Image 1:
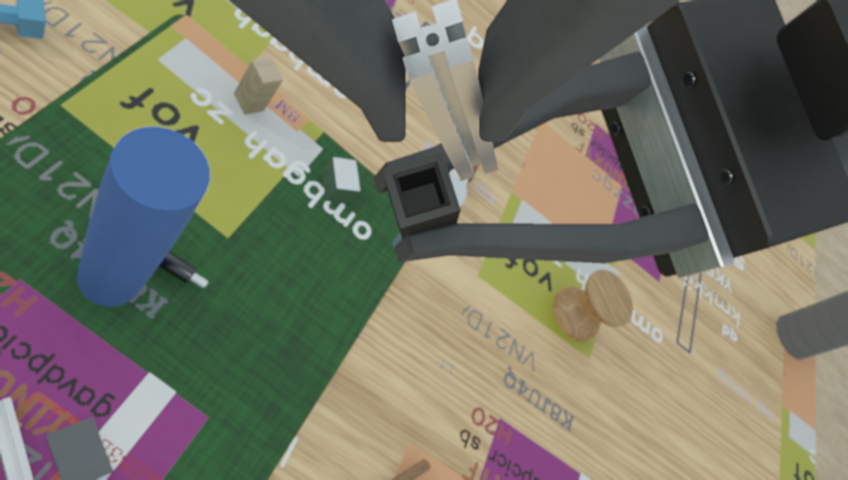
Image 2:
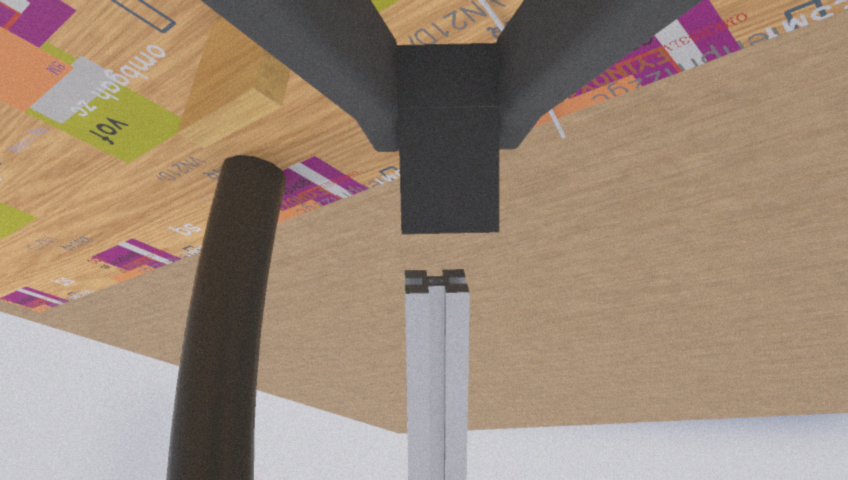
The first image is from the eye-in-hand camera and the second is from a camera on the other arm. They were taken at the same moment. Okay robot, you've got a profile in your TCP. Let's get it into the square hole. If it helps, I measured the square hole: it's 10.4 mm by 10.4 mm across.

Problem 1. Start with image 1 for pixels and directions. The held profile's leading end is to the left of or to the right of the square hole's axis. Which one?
right
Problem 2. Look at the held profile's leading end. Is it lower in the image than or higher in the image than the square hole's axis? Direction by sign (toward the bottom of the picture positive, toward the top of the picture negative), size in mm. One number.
-7
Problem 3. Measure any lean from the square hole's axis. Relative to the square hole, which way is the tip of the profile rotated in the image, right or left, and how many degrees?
Right, 9 degrees
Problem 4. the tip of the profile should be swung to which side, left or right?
left
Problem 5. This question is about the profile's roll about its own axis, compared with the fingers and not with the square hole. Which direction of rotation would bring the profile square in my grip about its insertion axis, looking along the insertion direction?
Clockwise
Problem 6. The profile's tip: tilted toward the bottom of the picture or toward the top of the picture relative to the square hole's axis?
up
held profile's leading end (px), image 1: (474, 157)
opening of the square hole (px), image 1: (421, 189)
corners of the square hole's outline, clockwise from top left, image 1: (397, 176), (434, 165), (446, 202), (408, 213)
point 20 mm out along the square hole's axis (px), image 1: (421, 171)
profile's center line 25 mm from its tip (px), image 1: (465, 131)
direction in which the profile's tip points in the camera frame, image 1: [0.15, 0.11, 0.98]
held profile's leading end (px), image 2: (435, 280)
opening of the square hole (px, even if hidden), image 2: (448, 226)
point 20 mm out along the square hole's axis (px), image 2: (450, 332)
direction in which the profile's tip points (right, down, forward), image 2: [-0.01, -0.95, -0.32]
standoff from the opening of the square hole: 7 mm
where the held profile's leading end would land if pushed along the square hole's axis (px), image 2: (435, 240)
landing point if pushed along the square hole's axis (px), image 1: (472, 163)
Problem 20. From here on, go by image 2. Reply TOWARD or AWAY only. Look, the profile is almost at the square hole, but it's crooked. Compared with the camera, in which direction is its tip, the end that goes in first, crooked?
TOWARD
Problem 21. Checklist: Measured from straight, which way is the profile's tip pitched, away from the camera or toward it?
The tip is pitched 9° toward the camera.
